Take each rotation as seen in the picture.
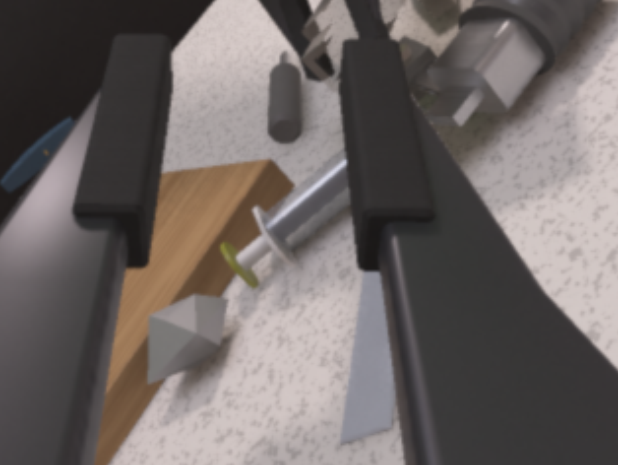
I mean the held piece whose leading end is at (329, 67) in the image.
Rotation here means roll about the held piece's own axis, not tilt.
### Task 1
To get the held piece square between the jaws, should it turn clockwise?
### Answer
yes
